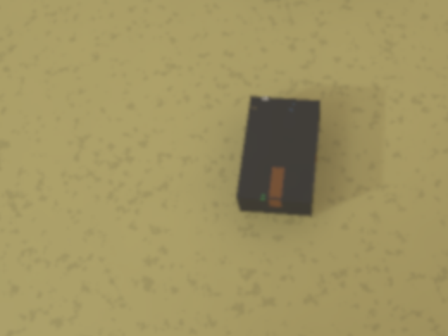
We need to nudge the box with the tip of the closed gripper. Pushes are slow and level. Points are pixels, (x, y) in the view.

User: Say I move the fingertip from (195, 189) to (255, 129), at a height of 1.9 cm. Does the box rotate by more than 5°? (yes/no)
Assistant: yes
